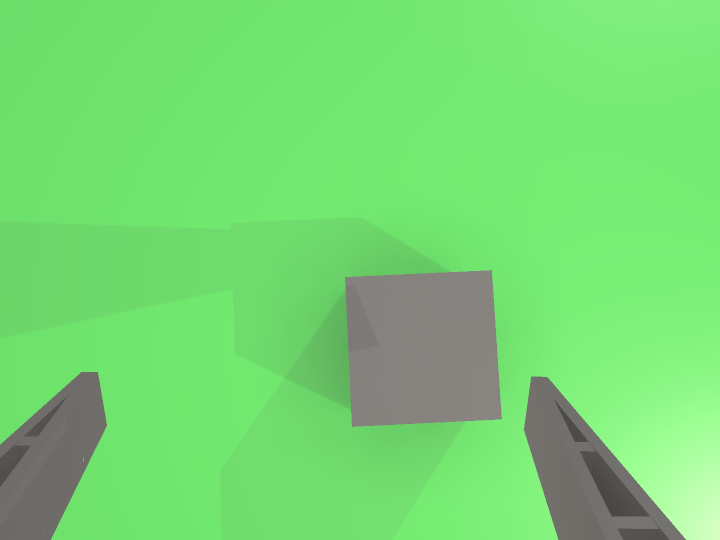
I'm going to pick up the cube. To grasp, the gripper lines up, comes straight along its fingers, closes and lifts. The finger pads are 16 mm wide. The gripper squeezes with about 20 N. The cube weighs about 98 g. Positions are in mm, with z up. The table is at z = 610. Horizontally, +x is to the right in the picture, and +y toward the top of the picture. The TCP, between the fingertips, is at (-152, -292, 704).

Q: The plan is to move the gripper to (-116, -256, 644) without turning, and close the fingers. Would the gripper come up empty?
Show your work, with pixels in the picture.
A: Open fingertips: (273, 276) and (583, 279)
Their height above the table: 34 mm
Way in: clear.
The fingers overlap it by 21 mm from their tips.
Width at the pads: 47 mm
Once gripped, the pads press on it head-on.
Weight: about 98 g
Center of mass: (416, 346)
The pads can hold that.
Answer: No.

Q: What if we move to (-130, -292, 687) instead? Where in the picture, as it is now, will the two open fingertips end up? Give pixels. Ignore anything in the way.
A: (205, 393) and (592, 397)

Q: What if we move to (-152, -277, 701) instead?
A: (108, 337) and (523, 342)

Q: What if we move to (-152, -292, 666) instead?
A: (147, 388) and (496, 391)

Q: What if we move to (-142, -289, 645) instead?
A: (195, 375) and (511, 379)
